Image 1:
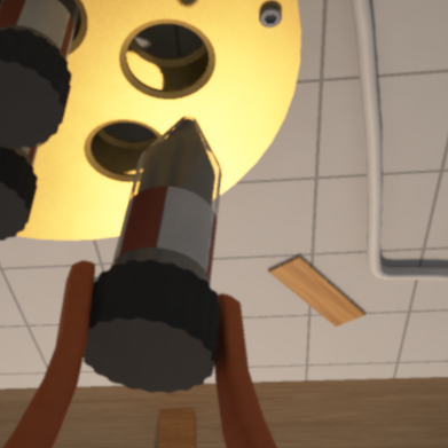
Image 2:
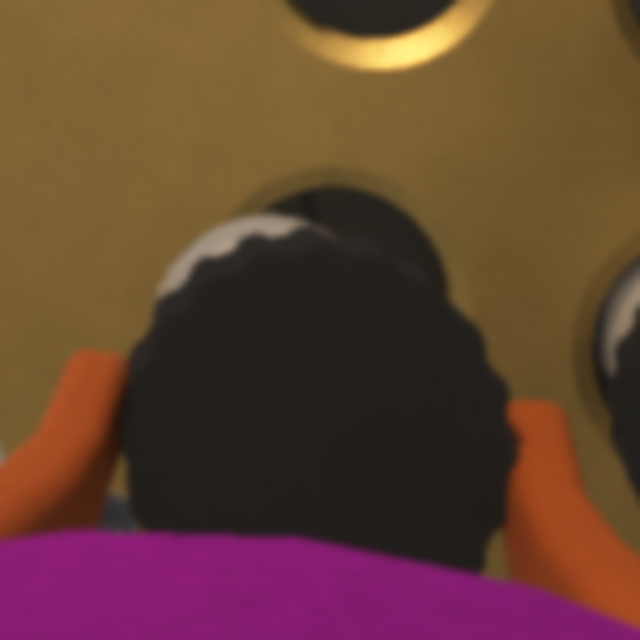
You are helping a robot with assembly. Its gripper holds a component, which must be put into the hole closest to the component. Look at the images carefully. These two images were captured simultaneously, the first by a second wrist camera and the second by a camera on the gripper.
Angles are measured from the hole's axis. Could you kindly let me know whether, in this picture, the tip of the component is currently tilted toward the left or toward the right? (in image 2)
The tip is tilted toward the left.

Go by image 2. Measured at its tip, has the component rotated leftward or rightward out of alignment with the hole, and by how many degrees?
Leftward, 6°

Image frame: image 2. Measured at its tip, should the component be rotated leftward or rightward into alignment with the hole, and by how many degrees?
Rightward, 6°

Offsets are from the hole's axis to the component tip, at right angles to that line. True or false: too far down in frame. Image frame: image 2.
False

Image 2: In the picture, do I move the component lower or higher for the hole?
Move it lower in the picture.

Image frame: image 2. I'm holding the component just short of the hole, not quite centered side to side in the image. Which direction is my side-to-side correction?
Rightward.

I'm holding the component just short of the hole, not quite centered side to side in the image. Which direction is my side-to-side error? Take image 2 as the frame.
Leftward.

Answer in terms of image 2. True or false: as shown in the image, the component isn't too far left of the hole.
False
